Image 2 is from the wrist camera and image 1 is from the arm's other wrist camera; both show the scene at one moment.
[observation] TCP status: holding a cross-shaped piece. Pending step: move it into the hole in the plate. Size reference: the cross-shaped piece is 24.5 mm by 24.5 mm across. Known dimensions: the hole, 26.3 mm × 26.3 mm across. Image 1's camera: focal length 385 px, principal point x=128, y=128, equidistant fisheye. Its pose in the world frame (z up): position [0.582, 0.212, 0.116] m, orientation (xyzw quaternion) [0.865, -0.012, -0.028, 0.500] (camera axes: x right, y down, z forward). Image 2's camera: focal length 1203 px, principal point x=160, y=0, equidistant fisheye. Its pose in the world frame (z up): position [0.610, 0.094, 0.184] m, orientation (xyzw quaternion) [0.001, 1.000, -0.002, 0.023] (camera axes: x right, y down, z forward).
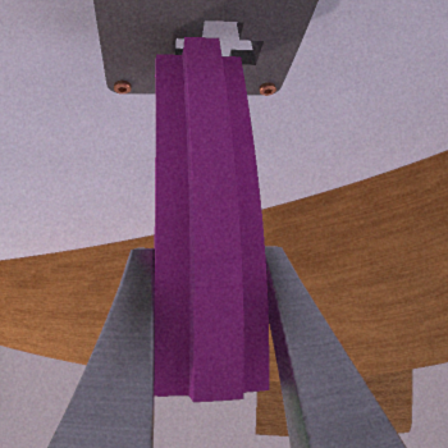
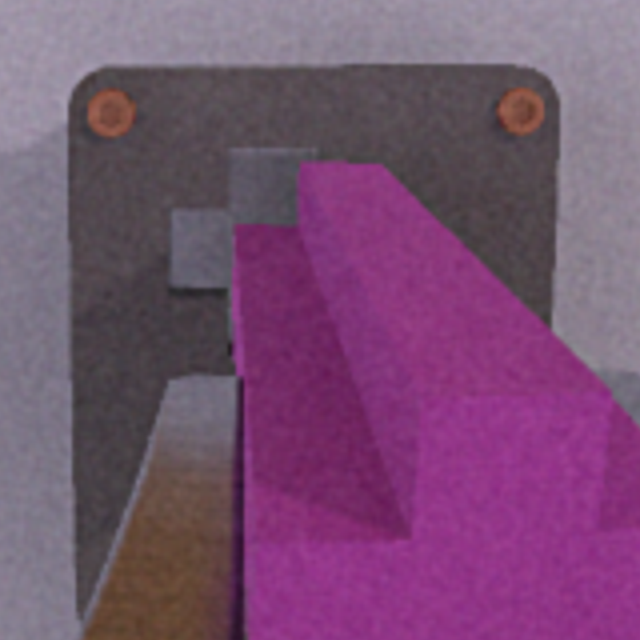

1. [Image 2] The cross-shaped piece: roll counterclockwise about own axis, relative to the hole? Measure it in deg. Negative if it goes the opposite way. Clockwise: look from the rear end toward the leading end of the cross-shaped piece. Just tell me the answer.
-1
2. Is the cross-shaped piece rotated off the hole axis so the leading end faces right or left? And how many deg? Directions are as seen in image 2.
0 degrees
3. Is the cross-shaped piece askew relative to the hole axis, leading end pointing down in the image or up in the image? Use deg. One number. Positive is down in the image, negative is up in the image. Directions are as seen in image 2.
0
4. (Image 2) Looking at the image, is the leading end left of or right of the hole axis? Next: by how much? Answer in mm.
7 mm right
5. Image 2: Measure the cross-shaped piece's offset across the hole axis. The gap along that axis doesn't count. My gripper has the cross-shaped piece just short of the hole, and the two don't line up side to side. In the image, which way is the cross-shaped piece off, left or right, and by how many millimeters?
Right, 7 mm
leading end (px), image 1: x=197, y=65
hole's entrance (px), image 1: x=218, y=52
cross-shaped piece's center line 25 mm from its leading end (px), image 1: x=202, y=141
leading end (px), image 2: x=336, y=264
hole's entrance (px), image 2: x=275, y=254
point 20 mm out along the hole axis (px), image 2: x=284, y=292
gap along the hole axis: 6 mm
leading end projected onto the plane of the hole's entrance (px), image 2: x=331, y=255
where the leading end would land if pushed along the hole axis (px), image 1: x=195, y=51
